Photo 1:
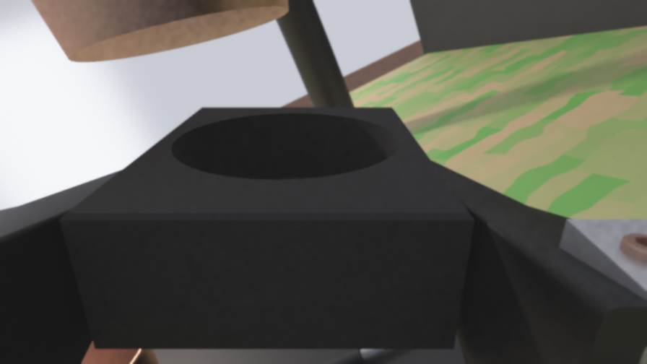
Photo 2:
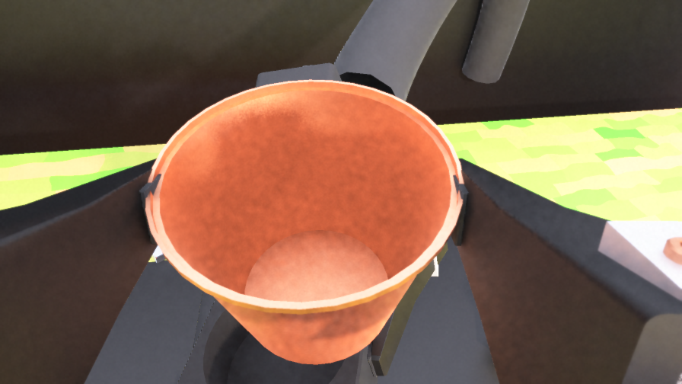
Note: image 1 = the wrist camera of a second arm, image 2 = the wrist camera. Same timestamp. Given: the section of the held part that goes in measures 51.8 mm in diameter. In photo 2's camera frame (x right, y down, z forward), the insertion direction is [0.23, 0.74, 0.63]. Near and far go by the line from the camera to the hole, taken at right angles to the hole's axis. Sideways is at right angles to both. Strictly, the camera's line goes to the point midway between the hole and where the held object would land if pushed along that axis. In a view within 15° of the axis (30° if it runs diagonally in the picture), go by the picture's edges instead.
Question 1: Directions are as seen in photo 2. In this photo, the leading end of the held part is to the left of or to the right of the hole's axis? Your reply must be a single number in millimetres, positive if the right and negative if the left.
21

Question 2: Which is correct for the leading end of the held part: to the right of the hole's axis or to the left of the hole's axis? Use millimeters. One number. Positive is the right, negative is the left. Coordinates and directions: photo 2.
21

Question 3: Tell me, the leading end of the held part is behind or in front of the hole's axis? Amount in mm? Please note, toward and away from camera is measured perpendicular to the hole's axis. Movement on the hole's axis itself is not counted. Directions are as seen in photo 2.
12 mm in front

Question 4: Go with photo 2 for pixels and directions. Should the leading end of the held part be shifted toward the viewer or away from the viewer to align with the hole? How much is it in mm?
12 mm away

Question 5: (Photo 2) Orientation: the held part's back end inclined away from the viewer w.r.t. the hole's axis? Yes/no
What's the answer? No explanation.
no

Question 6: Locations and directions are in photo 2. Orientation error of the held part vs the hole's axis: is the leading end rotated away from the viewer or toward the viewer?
away

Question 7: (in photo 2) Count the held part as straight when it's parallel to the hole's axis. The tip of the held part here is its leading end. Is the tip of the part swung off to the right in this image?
No.
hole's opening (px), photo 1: [287, 138]
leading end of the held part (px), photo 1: [185, 36]
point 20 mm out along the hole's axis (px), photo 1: [284, 63]
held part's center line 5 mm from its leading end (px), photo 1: [178, 14]
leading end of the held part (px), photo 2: [317, 289]
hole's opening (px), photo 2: [276, 336]
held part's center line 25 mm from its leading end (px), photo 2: [313, 247]
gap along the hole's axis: 27 mm
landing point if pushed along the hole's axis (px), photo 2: [335, 331]
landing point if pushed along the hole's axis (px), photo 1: [198, 141]

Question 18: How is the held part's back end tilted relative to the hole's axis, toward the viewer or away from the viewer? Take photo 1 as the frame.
away

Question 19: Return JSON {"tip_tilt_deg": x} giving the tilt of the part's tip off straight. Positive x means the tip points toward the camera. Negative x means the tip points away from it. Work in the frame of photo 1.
{"tip_tilt_deg": 8}
